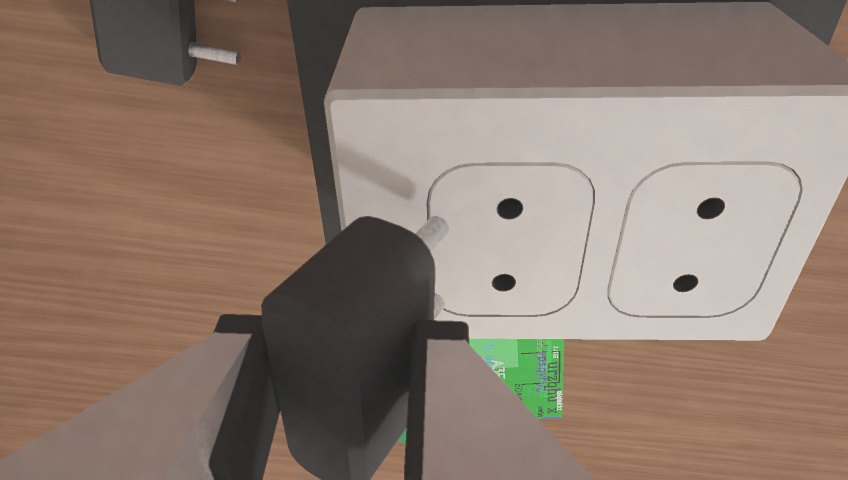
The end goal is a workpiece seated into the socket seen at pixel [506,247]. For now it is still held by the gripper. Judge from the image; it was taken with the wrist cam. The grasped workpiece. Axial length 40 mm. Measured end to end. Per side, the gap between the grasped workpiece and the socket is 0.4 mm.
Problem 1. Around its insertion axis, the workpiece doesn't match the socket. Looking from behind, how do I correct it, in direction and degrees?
Counter-clockwise by 2°
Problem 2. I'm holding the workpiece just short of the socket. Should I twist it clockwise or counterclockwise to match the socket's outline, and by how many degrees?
Counterclockwise, 2 degrees.
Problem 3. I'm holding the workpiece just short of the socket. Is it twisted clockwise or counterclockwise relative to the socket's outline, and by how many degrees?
Clockwise, 2 degrees.
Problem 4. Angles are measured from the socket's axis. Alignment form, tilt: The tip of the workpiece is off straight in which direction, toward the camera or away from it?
The tip is off straight by 4° away from the camera.
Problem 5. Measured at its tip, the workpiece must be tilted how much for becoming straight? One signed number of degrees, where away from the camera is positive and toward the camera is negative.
-4°
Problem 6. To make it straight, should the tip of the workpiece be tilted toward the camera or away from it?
The tip should be tilted 4° toward the camera.
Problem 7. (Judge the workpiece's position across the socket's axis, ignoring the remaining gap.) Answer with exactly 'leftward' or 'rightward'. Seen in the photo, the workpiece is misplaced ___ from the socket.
leftward
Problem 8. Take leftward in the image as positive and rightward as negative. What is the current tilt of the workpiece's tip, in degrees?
-28°
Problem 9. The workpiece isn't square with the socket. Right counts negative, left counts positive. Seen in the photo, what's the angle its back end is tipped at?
28°
